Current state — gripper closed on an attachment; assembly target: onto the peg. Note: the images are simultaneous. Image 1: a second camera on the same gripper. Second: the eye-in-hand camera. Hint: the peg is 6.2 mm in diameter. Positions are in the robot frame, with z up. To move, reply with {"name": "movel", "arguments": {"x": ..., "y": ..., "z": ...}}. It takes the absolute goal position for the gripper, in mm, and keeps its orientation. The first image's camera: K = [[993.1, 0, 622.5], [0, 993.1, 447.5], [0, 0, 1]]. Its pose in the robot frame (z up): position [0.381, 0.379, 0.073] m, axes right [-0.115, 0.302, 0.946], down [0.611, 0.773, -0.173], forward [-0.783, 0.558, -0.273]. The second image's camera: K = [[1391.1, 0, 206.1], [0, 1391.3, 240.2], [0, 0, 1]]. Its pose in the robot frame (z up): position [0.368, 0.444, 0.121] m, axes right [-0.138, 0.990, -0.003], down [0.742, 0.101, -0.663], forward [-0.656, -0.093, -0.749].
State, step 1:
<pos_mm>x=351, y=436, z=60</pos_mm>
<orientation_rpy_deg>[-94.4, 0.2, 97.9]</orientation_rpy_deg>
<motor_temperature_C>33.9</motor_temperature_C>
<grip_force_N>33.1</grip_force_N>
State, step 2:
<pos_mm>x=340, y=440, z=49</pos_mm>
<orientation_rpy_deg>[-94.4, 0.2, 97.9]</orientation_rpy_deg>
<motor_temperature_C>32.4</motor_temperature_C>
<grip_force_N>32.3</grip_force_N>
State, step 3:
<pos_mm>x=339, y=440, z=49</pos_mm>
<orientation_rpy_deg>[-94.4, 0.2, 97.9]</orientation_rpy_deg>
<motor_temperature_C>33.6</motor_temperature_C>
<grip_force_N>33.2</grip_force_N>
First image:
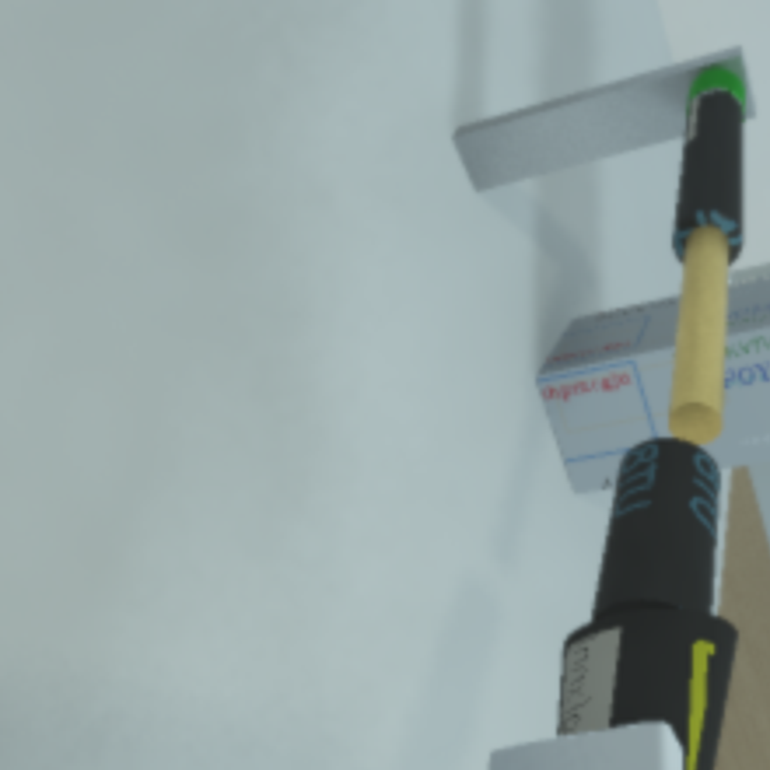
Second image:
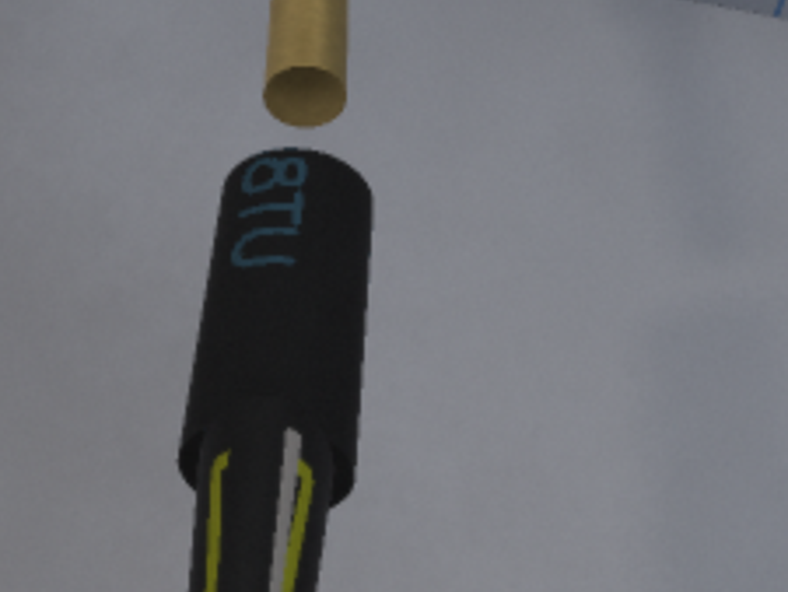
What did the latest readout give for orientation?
[-94.4, 0.2, 97.9]

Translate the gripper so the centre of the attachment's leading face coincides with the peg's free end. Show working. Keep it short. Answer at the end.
Now at x=339, y=440, z=49
Move by x=-8, y=0, z=2
x: 339 - 8 = 331
y: 440 + 0 = 440
z: 49 + 2 = 51
So: {"name": "movel", "arguments": {"x": 331, "y": 440, "z": 51}}

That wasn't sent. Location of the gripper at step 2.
x=340, y=440, z=49

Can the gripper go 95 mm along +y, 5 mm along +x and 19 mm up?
{"name": "movel", "arguments": {"x": 344, "y": 535, "z": 68}}
